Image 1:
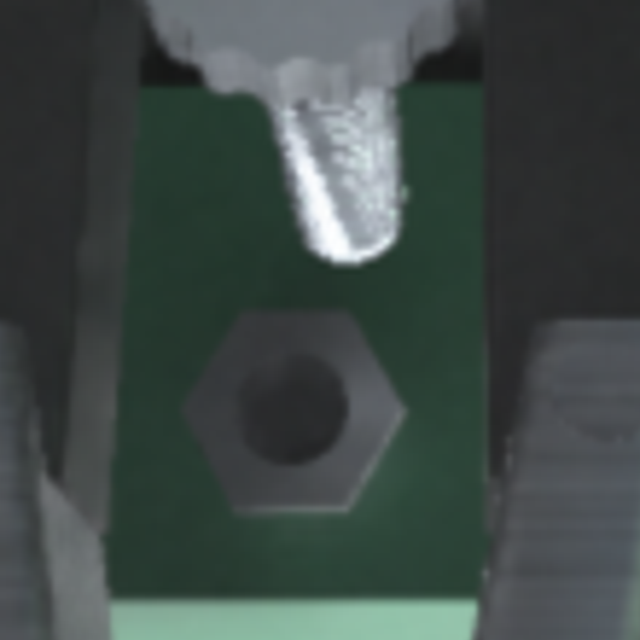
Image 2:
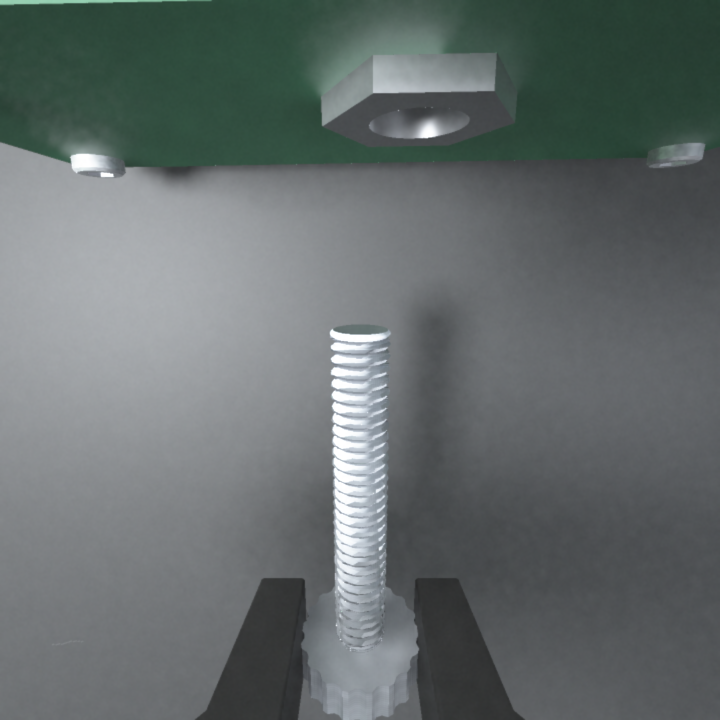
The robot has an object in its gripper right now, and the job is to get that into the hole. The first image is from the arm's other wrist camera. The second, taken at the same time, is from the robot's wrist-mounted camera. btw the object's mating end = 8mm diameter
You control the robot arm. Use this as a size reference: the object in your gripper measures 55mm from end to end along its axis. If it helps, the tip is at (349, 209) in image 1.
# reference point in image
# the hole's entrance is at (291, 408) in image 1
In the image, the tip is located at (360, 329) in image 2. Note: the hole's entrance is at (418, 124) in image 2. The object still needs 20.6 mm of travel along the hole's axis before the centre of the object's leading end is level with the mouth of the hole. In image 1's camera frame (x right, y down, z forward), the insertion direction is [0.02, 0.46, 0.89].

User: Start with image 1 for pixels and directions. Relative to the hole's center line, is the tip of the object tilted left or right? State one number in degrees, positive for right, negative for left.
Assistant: -1
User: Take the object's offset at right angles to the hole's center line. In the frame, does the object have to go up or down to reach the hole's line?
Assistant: It has to go down in the frame.
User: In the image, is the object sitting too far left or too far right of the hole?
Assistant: Right
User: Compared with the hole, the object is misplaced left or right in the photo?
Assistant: Right
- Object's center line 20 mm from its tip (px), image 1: (335, 118)
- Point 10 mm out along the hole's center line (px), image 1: (280, 379)
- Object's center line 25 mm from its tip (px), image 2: (360, 498)
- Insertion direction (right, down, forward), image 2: [-0.02, -0.96, -0.27]
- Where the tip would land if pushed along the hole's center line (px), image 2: (357, 152)
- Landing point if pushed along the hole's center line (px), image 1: (365, 283)
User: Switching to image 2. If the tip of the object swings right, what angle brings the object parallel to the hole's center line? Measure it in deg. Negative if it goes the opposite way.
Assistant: -1
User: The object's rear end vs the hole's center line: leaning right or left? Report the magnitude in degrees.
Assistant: 1 degree left
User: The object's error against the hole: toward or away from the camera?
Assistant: Away
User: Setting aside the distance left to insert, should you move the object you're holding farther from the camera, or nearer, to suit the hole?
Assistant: Nearer
